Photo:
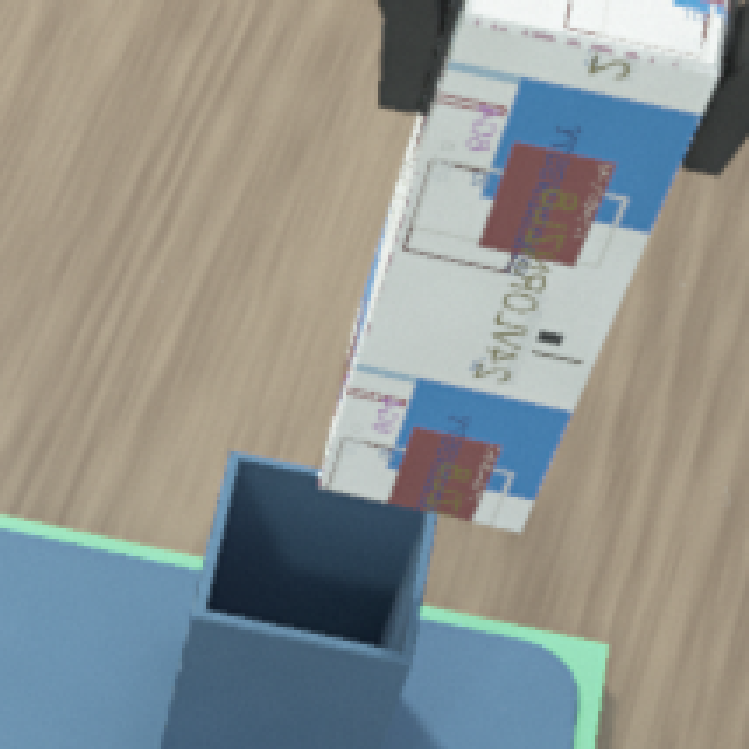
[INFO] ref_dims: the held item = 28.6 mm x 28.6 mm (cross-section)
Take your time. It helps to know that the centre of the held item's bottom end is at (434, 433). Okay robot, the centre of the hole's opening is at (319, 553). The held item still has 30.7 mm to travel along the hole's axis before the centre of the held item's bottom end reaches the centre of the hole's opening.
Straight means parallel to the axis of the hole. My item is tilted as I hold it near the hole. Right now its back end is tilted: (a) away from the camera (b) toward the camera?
b
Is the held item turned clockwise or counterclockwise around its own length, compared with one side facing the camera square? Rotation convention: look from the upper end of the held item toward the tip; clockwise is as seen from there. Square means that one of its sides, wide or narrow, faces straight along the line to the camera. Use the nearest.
counterclockwise
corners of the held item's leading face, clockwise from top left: (356, 340), (541, 381), (514, 530), (323, 487)
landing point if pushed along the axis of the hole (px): (387, 569)
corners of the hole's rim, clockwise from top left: (239, 458), (430, 498), (403, 652), (205, 610)
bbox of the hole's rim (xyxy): [205, 458, 430, 652]
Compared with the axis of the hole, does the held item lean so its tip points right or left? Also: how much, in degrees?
0.8° left
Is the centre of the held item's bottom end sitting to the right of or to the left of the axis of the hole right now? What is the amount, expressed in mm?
10.5 mm right
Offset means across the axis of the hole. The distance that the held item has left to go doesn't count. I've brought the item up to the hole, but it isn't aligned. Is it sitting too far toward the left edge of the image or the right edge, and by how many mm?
The right edge, 10.5 mm
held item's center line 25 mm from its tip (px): (477, 313)
